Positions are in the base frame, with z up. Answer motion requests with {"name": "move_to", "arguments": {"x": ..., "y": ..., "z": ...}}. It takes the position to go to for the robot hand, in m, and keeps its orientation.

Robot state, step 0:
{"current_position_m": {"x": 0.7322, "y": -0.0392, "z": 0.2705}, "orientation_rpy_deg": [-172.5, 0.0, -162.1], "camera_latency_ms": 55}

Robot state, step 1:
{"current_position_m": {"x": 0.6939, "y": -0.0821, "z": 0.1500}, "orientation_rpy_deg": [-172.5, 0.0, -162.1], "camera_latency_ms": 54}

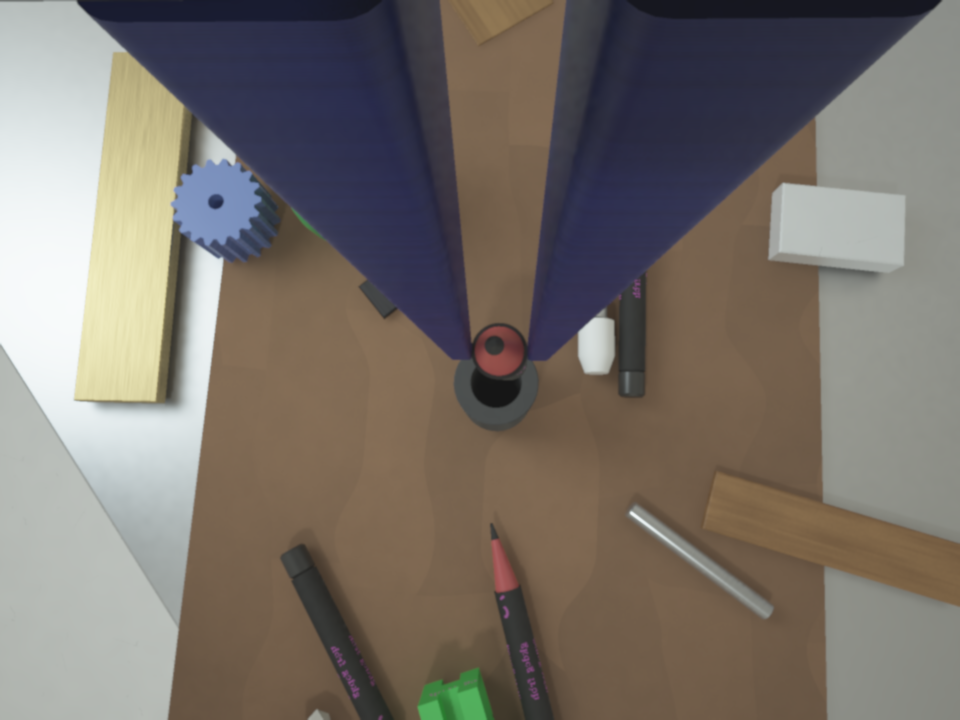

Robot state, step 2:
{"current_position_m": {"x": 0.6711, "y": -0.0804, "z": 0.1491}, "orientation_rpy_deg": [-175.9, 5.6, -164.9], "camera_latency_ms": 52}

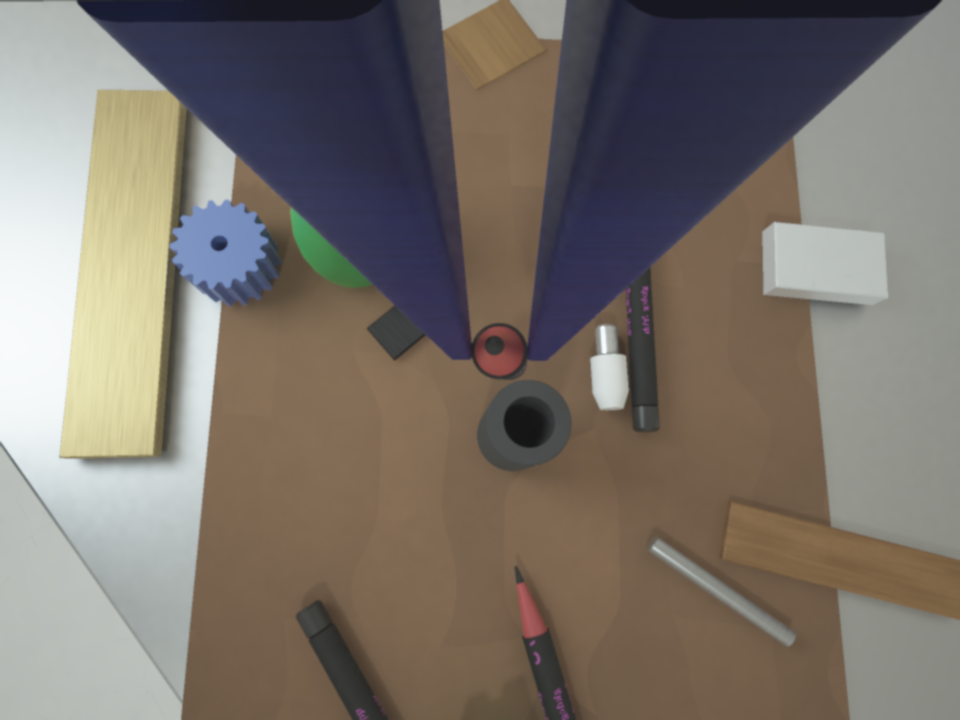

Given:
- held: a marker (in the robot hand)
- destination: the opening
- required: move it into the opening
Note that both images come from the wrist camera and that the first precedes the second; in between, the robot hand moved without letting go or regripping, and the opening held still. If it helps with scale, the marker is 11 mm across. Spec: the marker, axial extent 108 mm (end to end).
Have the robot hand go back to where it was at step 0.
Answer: {"name": "move_to", "arguments": {"x": 0.7322, "y": -0.0392, "z": 0.2705}}
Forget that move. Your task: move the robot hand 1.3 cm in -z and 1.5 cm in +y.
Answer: {"name": "move_to", "arguments": {"x": 0.6711, "y": -0.0654, "z": 0.1361}}
